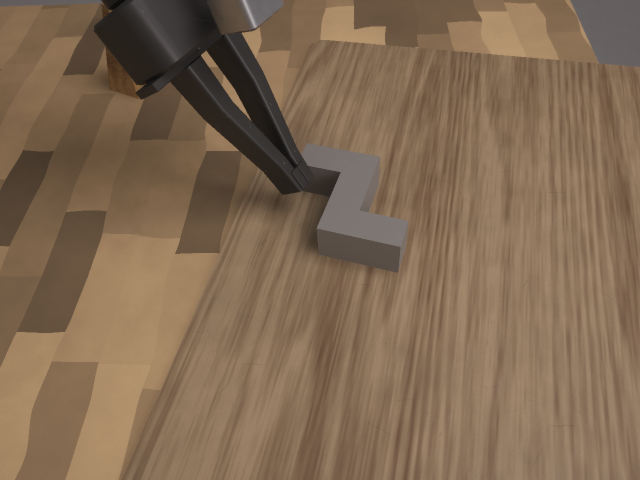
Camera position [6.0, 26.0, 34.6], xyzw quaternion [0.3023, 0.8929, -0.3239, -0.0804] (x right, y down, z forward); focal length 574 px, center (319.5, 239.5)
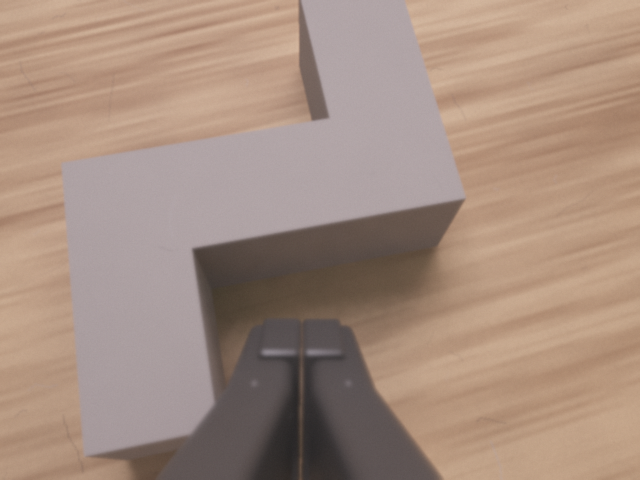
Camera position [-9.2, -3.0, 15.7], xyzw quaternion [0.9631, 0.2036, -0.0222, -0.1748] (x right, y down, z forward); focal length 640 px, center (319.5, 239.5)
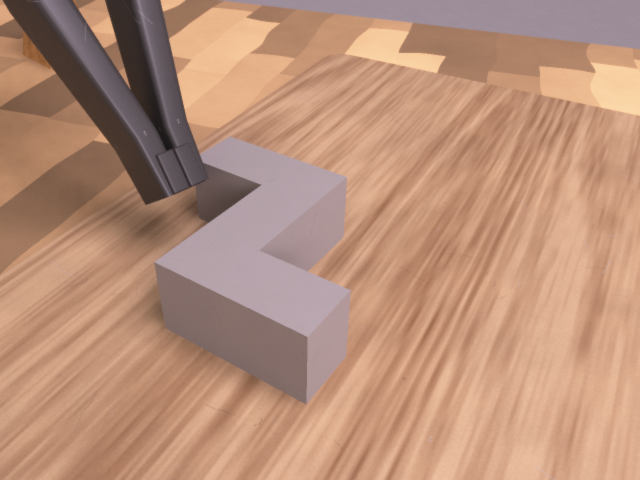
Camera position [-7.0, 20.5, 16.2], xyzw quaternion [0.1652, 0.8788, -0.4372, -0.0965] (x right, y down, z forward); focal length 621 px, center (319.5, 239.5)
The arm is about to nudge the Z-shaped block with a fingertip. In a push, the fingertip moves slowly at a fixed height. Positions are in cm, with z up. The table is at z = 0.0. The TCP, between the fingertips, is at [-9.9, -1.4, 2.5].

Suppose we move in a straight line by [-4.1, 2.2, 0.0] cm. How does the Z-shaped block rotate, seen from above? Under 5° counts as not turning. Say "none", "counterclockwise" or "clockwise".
clockwise

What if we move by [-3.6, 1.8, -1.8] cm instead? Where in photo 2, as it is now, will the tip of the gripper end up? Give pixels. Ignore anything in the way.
[194, 260]

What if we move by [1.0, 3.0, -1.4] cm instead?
[391, 286]

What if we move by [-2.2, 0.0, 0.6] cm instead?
[200, 329]

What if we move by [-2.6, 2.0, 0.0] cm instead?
[228, 241]
